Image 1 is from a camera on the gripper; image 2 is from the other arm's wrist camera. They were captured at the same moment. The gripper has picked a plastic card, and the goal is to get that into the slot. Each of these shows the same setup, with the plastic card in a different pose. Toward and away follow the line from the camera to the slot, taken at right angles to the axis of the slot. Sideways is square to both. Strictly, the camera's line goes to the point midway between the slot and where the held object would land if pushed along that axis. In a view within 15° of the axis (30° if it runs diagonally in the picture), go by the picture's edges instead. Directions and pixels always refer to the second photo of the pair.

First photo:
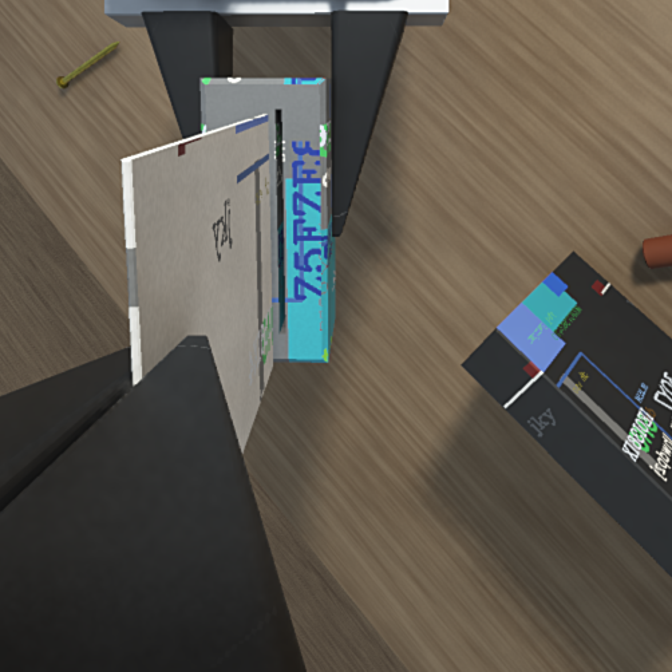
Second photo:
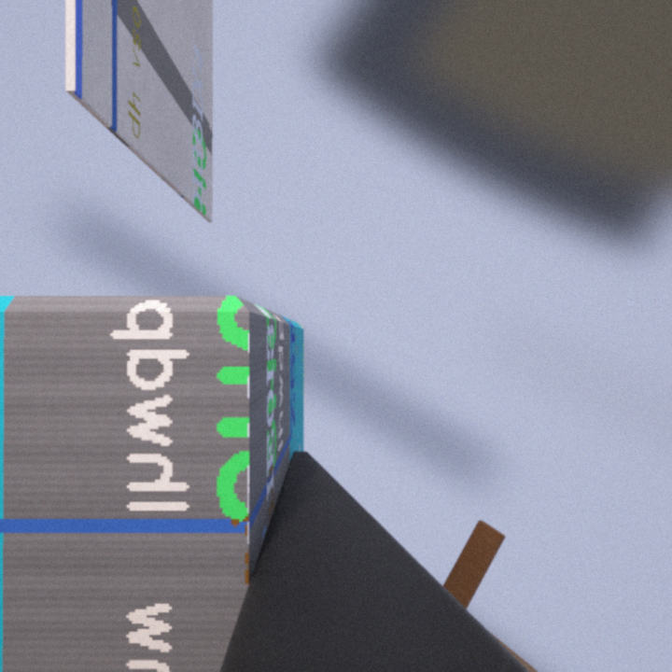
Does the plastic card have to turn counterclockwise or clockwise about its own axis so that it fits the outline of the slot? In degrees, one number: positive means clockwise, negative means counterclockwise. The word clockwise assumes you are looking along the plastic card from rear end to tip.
0
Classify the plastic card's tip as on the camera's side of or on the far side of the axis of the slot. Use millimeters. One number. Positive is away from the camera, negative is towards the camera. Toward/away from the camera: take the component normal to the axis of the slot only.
0

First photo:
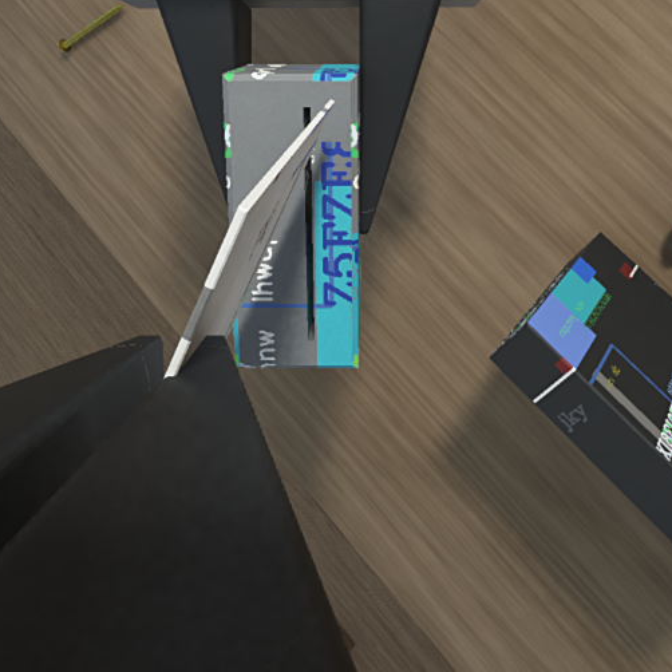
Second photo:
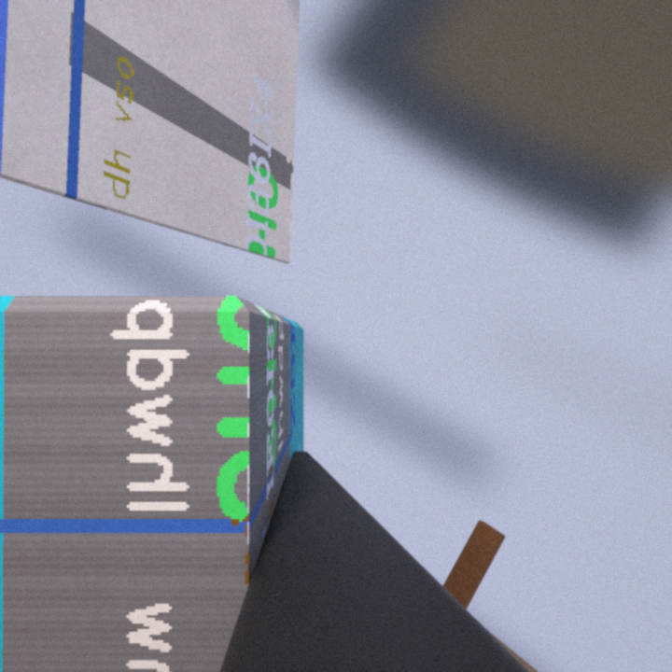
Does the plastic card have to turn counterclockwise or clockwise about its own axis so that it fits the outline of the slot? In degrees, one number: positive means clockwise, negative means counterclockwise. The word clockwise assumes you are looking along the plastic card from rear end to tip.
-25
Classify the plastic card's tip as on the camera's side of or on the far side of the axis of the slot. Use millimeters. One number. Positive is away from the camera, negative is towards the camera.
-7

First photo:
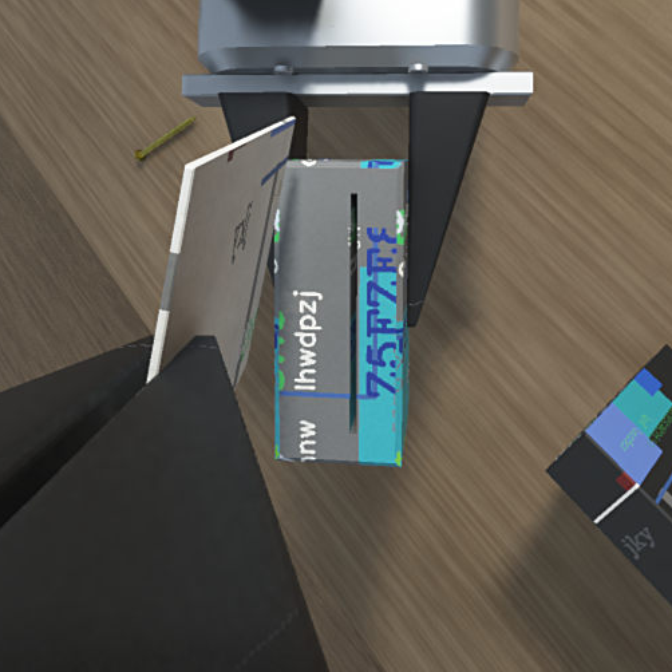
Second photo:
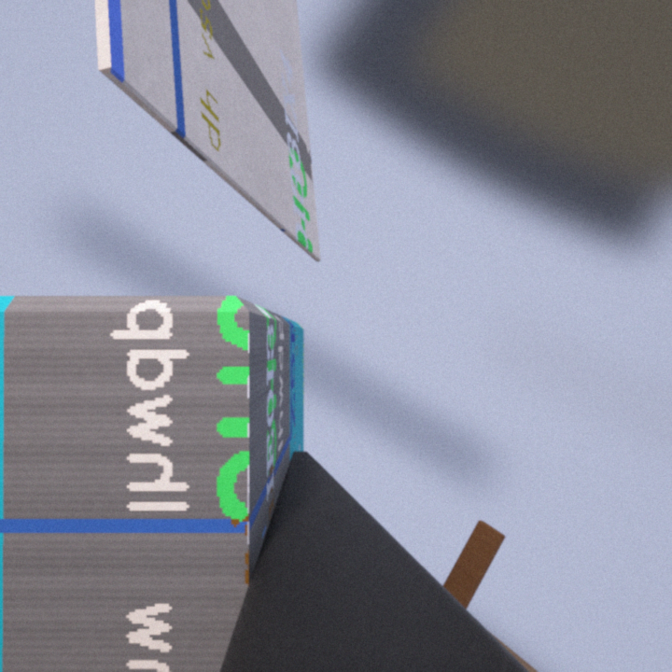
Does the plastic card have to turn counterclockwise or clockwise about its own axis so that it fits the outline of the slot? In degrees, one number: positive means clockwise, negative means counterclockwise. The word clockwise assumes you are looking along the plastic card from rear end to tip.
-12
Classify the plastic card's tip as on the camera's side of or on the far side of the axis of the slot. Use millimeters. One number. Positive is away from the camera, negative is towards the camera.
-21

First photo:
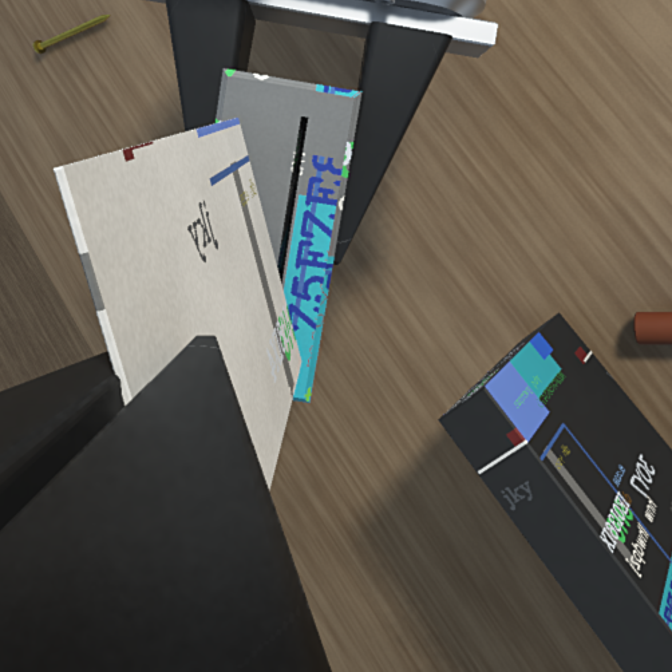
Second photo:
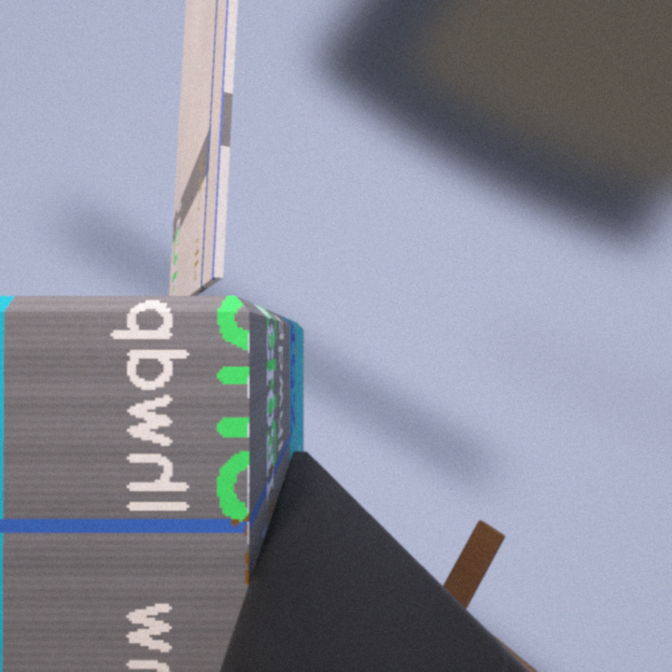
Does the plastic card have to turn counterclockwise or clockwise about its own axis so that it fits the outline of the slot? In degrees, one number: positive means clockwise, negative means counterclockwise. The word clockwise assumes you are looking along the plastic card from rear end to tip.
23

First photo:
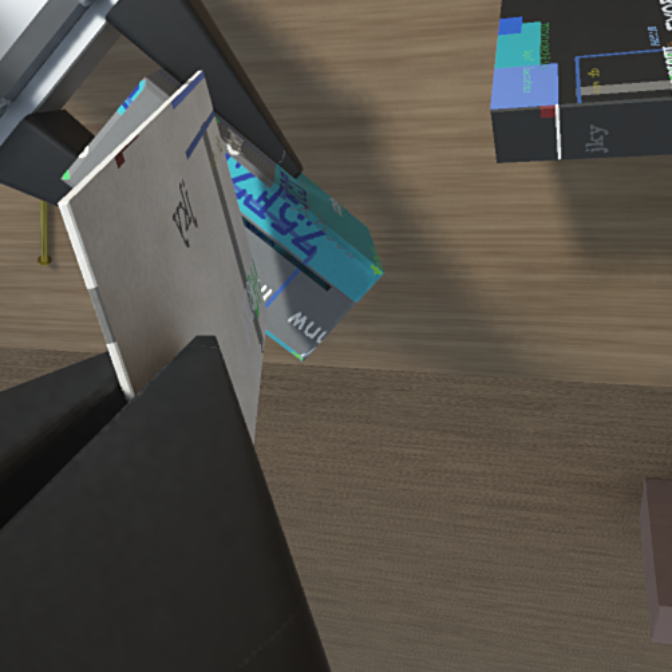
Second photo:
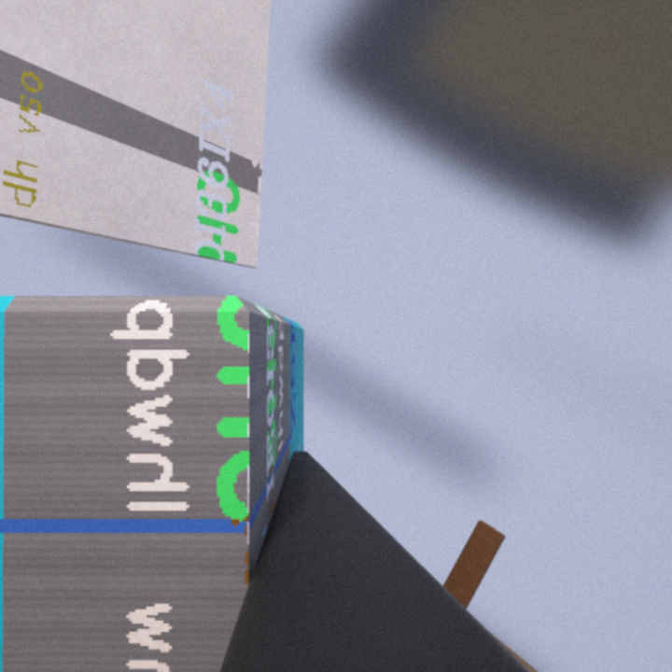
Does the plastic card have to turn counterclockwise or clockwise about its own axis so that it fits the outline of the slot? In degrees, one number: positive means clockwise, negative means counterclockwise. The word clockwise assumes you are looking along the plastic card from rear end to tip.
-37
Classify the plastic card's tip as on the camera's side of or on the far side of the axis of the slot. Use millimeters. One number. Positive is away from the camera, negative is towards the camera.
-2
